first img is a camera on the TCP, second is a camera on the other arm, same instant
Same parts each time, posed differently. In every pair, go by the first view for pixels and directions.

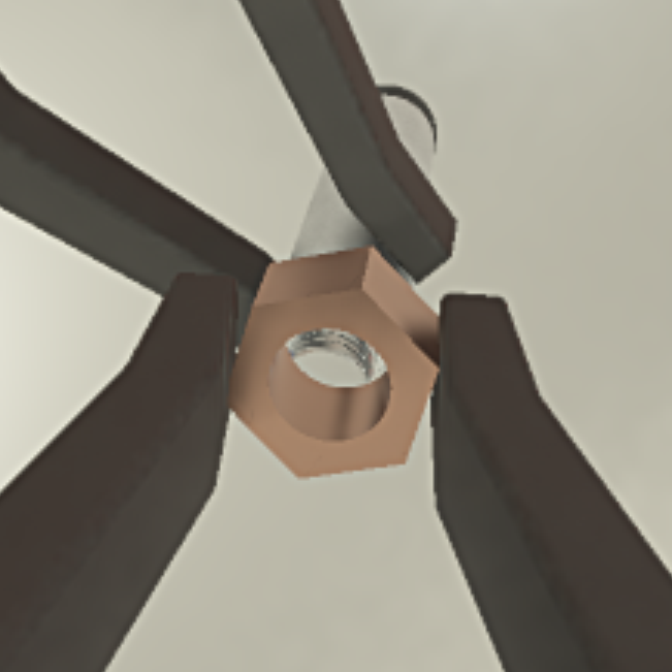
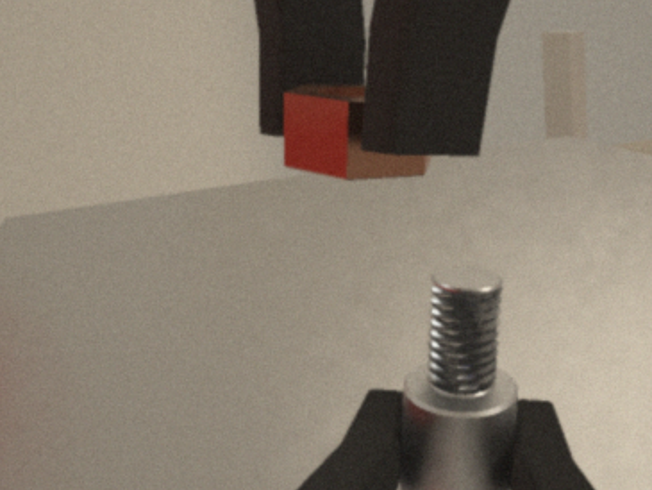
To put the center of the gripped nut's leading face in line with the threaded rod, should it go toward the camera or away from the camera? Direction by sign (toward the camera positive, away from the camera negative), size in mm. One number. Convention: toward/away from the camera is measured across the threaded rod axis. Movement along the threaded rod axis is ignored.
-19
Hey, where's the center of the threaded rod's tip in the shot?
(323, 391)
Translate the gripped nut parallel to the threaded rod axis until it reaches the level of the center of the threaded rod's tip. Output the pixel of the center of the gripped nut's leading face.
(360, 256)
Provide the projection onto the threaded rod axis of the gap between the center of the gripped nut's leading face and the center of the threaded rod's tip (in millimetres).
20 mm

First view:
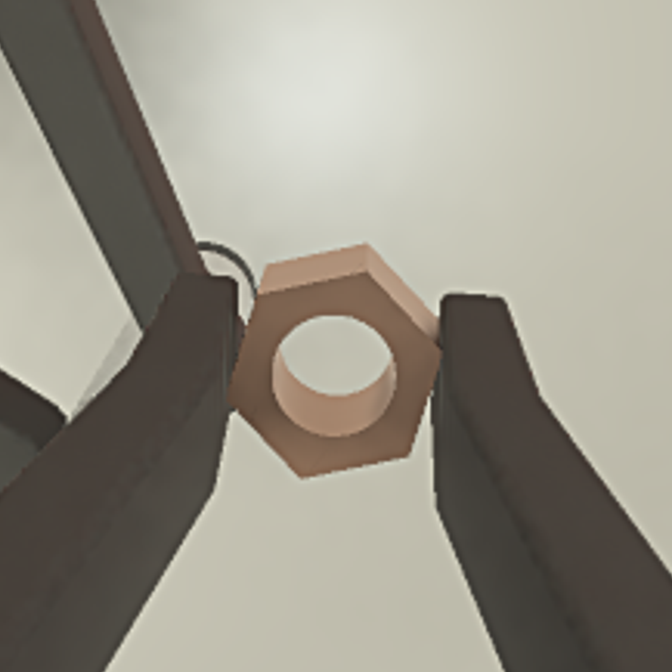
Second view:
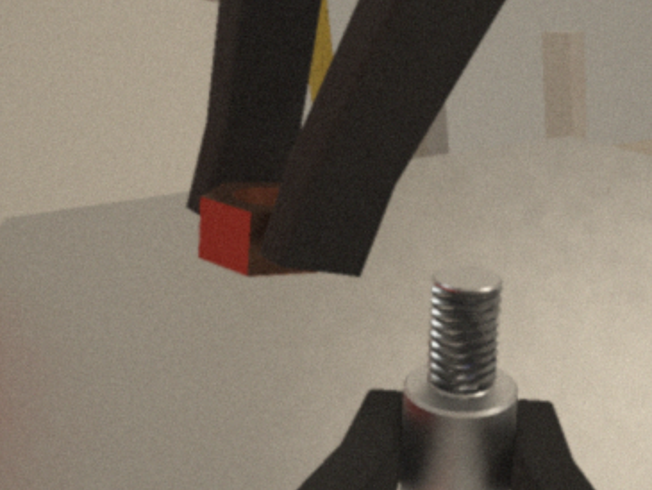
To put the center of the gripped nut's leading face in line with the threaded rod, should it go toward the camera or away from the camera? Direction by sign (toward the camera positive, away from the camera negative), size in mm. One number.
-27
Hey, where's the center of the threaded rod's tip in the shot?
(103, 534)
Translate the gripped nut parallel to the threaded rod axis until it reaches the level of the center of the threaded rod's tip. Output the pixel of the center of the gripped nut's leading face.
(336, 336)
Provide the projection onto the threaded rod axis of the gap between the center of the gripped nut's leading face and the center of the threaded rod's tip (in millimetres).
1 mm

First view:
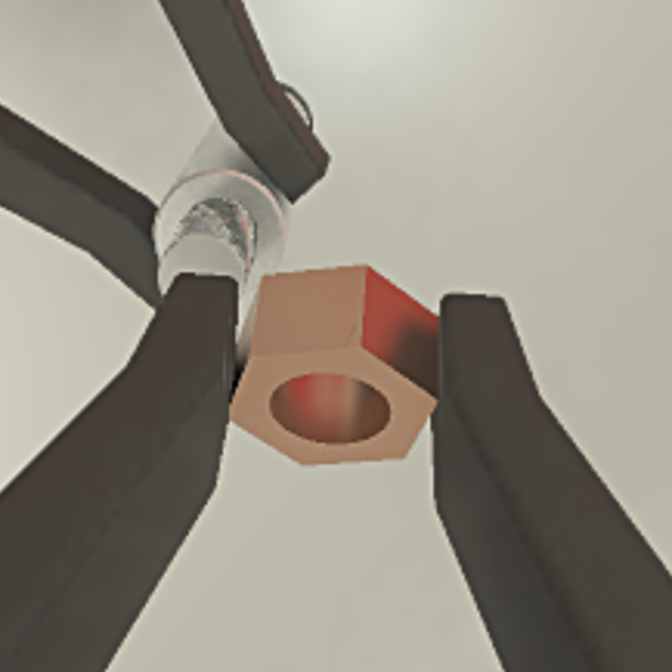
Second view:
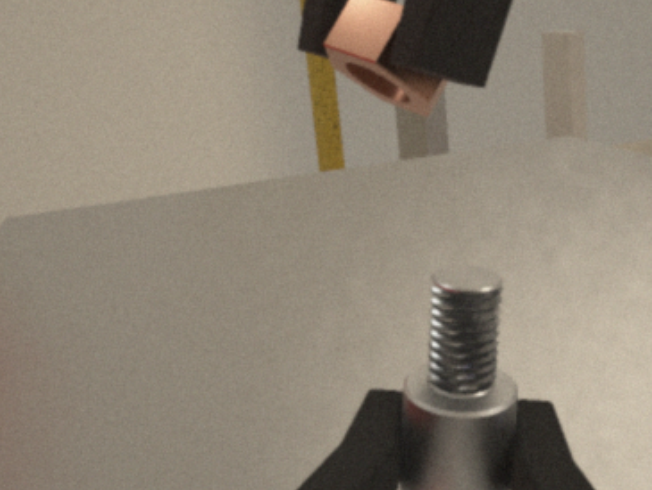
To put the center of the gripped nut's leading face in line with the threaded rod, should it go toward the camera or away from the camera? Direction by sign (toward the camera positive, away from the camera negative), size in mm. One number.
-9
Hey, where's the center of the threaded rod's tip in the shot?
(201, 277)
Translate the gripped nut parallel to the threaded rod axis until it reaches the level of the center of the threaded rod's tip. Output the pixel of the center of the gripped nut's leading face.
(344, 244)
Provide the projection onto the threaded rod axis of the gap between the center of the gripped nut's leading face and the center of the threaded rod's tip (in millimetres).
29 mm

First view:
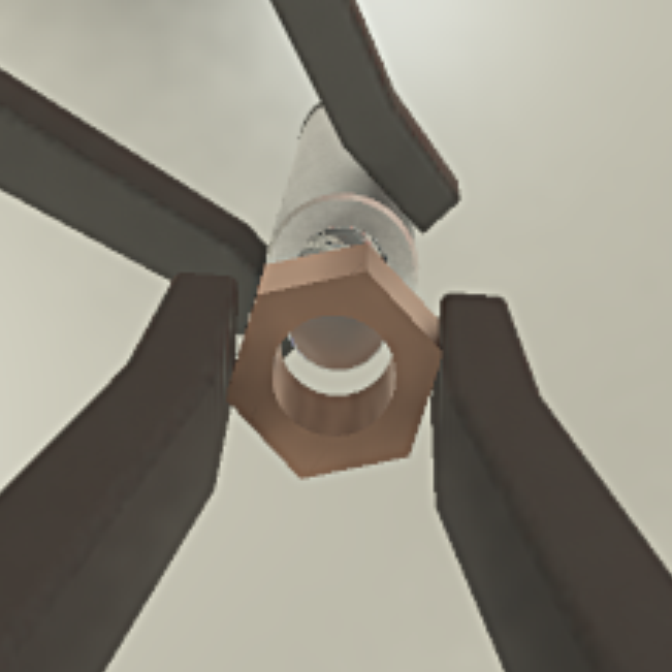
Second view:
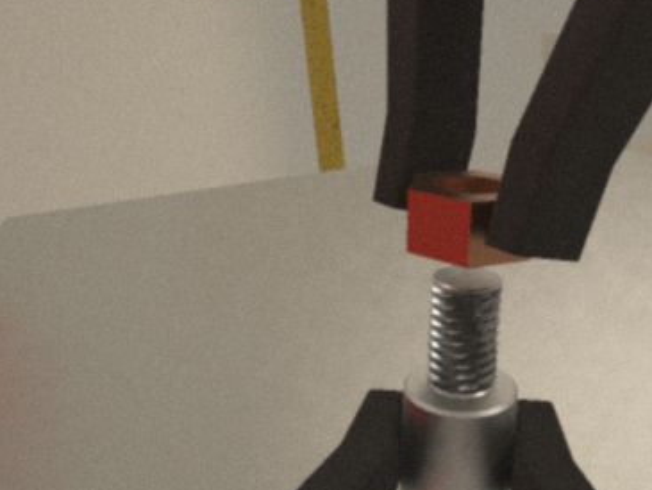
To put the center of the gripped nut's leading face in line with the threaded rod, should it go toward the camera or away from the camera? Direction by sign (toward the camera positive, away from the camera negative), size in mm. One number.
0
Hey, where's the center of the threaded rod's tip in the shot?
(337, 322)
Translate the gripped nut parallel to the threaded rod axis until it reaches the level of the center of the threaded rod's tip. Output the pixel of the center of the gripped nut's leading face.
(337, 322)
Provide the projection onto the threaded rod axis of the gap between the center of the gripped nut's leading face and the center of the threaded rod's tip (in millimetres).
5 mm
